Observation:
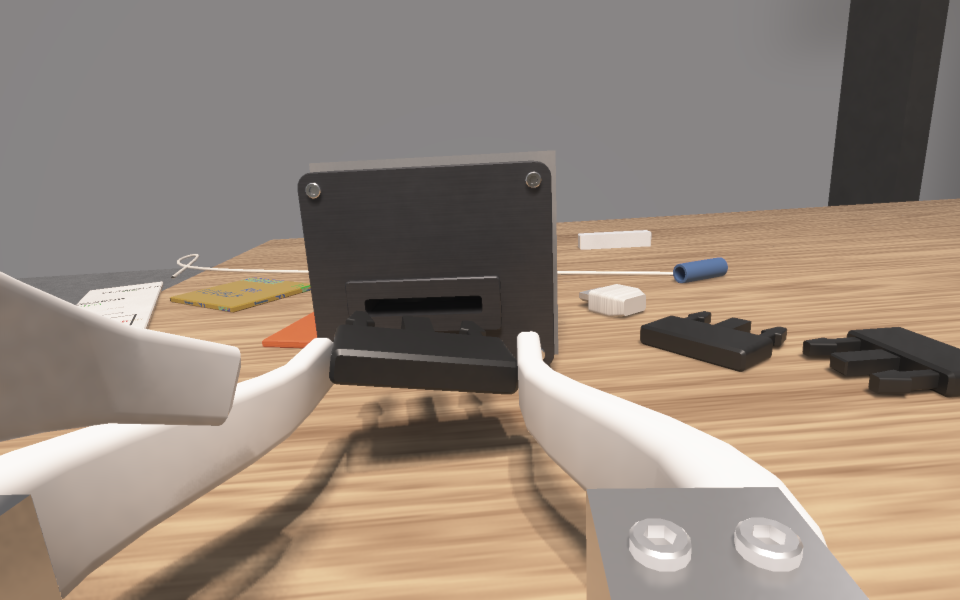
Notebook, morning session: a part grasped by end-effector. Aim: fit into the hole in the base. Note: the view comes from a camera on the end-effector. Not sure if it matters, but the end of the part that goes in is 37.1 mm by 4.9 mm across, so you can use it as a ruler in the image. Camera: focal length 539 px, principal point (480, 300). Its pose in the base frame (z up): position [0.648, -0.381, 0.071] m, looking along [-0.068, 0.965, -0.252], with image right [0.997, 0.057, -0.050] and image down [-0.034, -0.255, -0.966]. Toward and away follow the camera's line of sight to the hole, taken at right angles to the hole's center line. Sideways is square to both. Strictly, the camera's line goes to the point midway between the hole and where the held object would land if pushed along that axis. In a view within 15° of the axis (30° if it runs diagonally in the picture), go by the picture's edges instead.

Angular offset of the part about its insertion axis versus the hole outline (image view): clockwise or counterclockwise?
clockwise
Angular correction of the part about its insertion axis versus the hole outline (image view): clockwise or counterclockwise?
counterclockwise
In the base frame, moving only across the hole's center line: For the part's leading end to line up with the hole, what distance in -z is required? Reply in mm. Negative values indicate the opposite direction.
+1.6
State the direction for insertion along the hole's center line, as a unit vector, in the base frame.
[0.00, 1.00, 0.00]
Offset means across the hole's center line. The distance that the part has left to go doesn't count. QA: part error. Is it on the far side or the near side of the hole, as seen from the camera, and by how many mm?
Near side, 2.2 mm
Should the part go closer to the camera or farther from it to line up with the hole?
Farther
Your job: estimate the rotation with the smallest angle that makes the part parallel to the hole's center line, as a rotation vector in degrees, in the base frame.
[0, 0, -15]
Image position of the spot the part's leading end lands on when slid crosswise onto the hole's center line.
(409, 329)
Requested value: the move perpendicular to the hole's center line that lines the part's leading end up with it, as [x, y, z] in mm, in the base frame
[-1.7, 0.0, -1.6]
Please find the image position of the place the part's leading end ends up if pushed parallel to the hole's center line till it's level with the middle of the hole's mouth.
(428, 301)
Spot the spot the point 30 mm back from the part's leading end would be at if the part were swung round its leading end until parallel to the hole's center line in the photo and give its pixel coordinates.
(391, 364)
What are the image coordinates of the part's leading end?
(414, 324)
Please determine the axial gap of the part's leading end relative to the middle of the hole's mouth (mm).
24.7 mm
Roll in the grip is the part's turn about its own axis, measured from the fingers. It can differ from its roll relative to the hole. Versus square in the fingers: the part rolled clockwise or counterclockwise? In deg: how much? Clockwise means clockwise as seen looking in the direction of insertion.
clockwise, 12°
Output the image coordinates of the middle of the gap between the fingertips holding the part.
(426, 355)
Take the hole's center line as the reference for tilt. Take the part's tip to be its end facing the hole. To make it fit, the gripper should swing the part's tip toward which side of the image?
Right
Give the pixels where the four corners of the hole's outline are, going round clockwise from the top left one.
(364, 299), (481, 295), (482, 313), (366, 317)
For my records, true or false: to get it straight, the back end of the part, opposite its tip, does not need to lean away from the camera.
False
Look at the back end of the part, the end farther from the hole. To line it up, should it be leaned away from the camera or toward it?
Away
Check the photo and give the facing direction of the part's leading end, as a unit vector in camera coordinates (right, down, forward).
[-0.20, -0.25, 0.95]
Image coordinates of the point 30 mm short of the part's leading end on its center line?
(426, 363)
